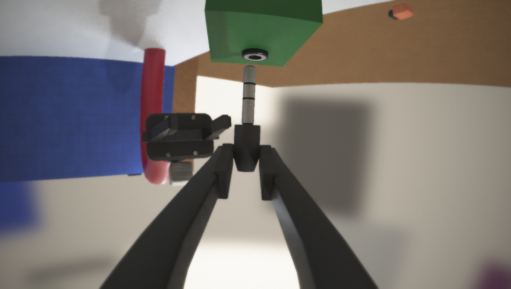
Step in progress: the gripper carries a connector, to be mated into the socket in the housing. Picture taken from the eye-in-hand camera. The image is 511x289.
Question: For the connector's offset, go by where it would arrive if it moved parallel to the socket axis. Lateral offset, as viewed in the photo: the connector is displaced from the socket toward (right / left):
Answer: Left
